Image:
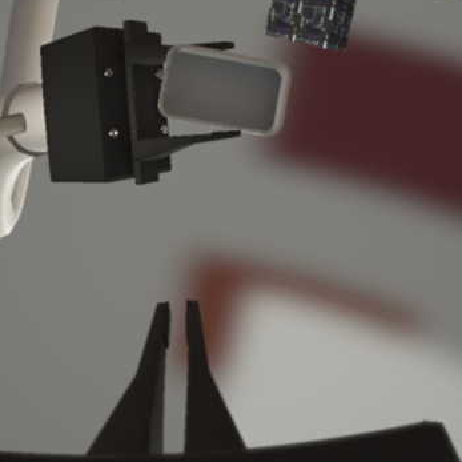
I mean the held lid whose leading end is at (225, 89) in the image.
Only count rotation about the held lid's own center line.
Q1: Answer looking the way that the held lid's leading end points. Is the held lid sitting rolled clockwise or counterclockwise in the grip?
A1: Counterclockwise
